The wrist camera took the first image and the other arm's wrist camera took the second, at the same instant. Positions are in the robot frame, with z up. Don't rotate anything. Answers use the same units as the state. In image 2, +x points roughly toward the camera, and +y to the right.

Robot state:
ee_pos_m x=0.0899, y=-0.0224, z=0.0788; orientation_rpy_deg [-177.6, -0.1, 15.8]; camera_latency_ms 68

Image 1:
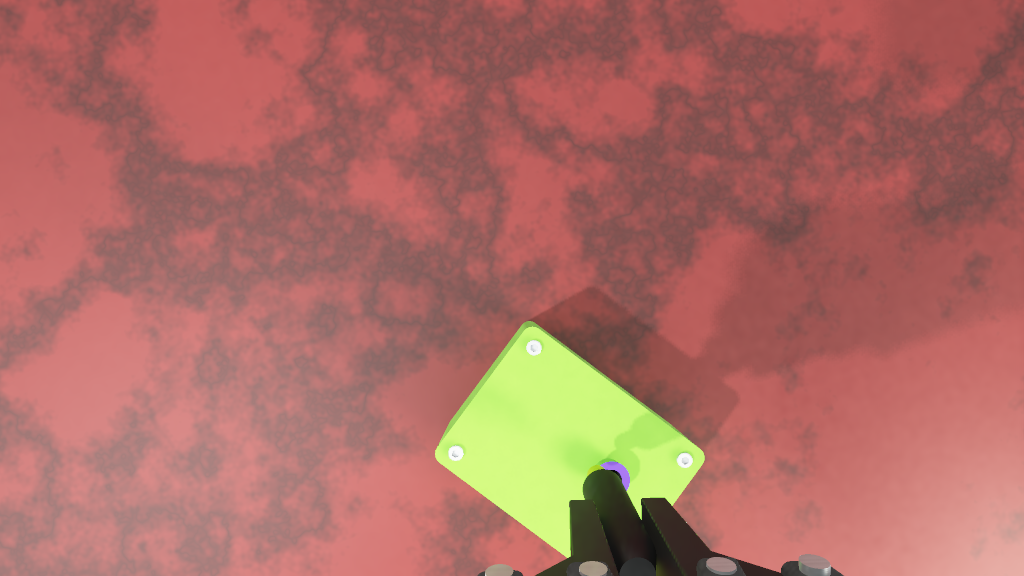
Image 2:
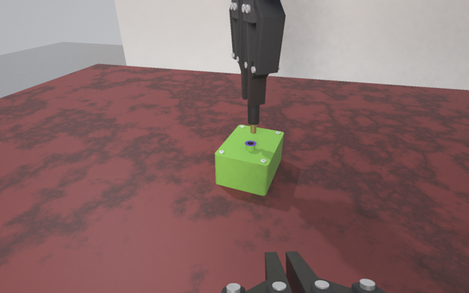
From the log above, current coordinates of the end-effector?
x=0.0899, y=-0.0224, z=0.0788
